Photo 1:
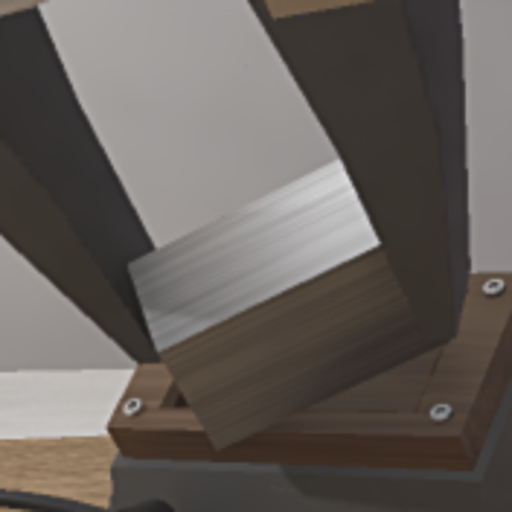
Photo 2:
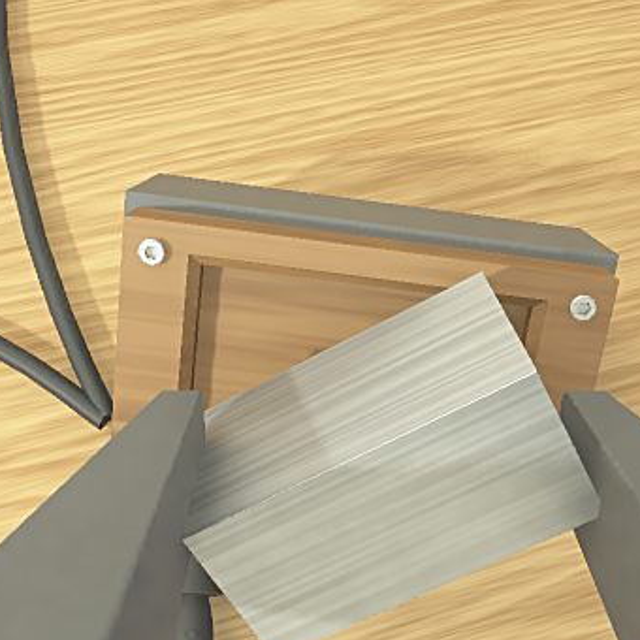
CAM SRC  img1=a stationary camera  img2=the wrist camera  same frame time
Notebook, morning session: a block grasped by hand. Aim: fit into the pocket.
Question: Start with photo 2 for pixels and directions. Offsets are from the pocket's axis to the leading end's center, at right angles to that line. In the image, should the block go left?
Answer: Yes
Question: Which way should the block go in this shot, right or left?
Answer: It should go left.
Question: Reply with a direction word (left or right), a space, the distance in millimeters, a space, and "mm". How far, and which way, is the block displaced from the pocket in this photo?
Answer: right 3.1 mm
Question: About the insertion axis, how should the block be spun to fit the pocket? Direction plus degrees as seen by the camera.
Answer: CW 36°
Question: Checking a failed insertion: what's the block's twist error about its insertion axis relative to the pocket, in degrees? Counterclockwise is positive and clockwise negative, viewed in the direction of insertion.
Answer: 36°
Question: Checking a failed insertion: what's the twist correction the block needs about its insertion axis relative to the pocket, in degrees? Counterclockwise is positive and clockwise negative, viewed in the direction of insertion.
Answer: -36°
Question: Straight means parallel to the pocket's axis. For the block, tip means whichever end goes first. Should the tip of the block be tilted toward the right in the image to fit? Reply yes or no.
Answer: yes
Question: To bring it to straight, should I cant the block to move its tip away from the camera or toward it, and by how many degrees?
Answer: Tip away from the camera, 8°
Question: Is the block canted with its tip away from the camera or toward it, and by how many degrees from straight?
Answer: Tip toward the camera, 8°
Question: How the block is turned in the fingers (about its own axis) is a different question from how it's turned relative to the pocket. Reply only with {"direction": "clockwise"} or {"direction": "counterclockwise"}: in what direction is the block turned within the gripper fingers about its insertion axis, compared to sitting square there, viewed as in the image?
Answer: {"direction": "counterclockwise"}
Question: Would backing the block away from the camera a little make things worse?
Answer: Yes
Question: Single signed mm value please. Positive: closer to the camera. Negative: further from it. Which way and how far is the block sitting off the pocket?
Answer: -4.5
